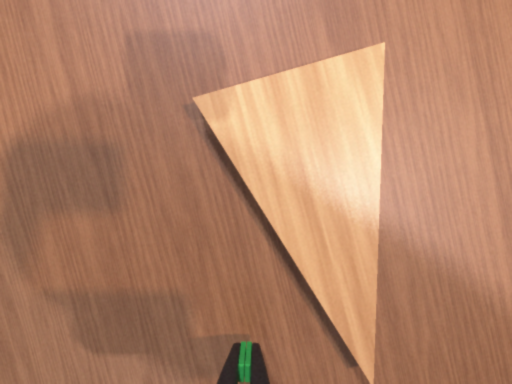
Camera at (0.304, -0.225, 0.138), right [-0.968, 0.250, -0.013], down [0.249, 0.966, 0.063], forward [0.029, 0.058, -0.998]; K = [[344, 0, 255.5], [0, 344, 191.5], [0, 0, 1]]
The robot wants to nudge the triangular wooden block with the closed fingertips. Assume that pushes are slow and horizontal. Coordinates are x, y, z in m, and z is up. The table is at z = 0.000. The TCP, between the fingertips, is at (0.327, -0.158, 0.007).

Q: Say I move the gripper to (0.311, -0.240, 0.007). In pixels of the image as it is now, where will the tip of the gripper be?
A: (232, 137)

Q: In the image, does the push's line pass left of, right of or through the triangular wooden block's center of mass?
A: Left of it

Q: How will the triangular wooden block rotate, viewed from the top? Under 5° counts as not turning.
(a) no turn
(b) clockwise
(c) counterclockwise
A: b

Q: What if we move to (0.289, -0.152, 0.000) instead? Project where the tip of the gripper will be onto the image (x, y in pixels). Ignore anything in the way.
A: (342, 334)

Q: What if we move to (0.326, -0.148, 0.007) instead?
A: (254, 372)
